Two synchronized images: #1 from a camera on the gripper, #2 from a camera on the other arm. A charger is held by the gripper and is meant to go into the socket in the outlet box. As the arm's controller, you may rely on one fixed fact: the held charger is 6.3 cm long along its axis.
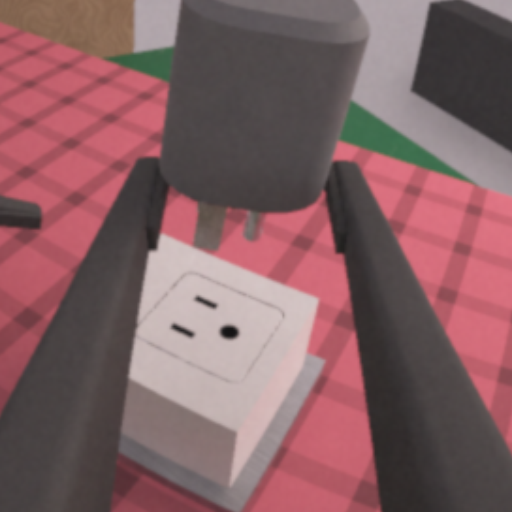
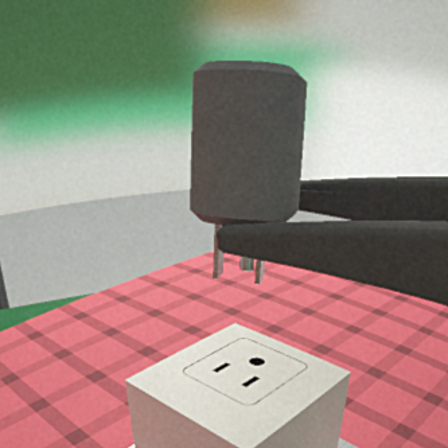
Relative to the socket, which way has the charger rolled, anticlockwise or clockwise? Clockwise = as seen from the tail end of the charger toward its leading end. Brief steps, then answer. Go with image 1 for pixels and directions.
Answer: Across its leading end, its midline runs from [194, 228] to [260, 237]
Matched to the socket, that would run from [199, 219] to [257, 247]
So it's rolled about 27° anticlockwise
Final answer: anticlockwise
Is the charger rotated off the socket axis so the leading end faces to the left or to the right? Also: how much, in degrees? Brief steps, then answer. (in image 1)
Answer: Leading end at [227, 233]
50 mm back along its center line: [266, 52]
If it were straight, that would be at [245, 46]
The difference has a component of 21.9 px to the right
At about 4.92 px/mm, that's 21.9 / 4.92 = 4.5 mm
Its tail end leans asin(4.5 / 50) = 5° that way, so its leading end points to the left
Final answer: left, 5°
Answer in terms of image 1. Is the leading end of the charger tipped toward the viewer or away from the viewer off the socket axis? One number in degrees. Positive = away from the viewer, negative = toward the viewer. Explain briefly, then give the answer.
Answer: Leading end at [227, 233]
50 mm back along its center line: [266, 52]
If it were straight, that would be at [245, 46]
The difference has a component of 2.5 px toward the viewer
At about 1.97 px/mm, that's 2.5 / 1.97 = 1.3 mm
Its tail end leans asin(1.3 / 50) = 1° that way, so its leading end points away from the viewer
Final answer: 1
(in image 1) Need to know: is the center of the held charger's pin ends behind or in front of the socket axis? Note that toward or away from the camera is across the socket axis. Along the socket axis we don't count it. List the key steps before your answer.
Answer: Image 1: leading end at [227, 233], socket at [210, 323]
Image 2: leading end at [242, 274], socket at [245, 368]
Let g be the gap along the axis, d the offset away from image 1's camera, and s the offset to the right in image 1
s ≈ 2.6 mm
In image 1 it looks 22.6 mm out along the axis: 0.65 g + 0.76 d - 0.01 s = 22.6
In image 2 it looks -1.7 mm across the axis (right is positive): -0.97 d + 0.24 s = -1.7
Solving: g = 32.0 mm, d = 2.4 mm
Final answer: behind
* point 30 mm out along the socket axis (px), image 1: [216, 245]
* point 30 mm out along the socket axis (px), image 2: [247, 285]
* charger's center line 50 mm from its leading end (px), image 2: [250, 112]
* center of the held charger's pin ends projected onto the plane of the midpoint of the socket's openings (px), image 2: [240, 363]
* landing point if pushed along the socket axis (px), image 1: [220, 317]
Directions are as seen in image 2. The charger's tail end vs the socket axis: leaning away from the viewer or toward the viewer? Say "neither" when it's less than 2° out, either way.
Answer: away
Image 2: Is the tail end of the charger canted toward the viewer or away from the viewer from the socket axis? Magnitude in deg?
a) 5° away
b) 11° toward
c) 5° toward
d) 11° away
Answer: a
